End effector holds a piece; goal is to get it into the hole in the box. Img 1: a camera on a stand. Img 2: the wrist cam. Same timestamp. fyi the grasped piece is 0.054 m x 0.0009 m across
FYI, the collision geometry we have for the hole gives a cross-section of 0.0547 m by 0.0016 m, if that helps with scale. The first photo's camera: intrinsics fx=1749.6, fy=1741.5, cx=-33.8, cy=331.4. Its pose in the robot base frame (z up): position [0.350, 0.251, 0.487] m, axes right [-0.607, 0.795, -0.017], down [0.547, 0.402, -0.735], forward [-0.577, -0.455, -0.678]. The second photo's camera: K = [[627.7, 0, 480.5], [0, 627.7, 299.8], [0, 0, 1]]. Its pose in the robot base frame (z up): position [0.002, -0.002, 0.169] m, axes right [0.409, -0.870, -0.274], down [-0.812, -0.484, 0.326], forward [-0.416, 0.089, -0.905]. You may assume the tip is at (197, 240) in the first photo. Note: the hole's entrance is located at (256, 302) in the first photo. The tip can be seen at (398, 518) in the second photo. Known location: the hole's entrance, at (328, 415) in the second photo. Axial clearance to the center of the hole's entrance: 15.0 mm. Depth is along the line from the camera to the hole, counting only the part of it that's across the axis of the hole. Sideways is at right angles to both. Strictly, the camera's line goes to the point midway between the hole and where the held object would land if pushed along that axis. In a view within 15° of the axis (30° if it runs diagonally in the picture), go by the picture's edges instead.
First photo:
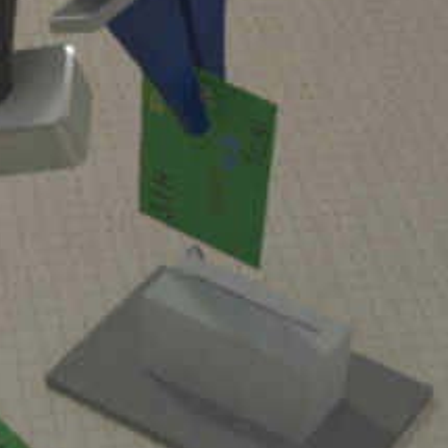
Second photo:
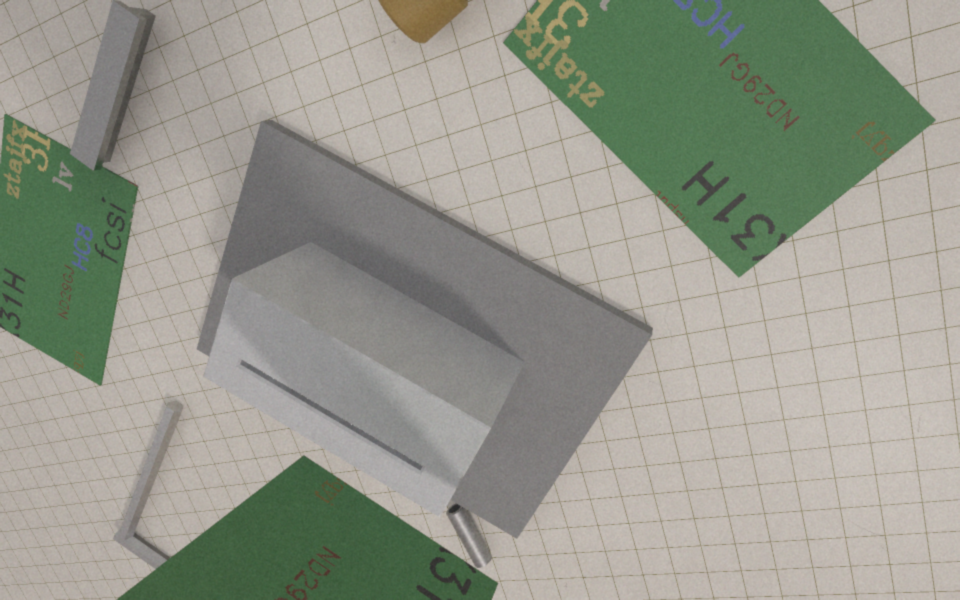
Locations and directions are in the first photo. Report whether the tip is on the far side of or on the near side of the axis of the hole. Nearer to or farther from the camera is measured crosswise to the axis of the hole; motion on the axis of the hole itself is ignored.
Far side

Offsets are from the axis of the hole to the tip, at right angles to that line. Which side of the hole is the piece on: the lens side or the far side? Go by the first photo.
the far side

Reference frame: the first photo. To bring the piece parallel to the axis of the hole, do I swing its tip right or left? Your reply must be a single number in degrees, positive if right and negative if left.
-1

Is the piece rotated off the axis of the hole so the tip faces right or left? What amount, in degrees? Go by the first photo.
Right, 1 degree
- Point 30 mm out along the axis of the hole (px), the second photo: (258, 484)
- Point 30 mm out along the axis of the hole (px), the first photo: (263, 242)
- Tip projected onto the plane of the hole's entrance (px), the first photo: (195, 269)
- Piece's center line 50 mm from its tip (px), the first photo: (204, 148)
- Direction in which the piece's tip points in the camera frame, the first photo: [0.06, 0.62, 0.78]

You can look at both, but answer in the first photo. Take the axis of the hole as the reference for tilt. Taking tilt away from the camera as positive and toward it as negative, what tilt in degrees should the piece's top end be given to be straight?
+9°

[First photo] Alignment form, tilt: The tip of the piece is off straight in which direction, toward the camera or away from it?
The tip is off straight by 9° away from the camera.
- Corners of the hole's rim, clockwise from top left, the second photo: (242, 361), (419, 466), (416, 470), (240, 366)
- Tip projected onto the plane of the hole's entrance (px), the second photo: (421, 480)
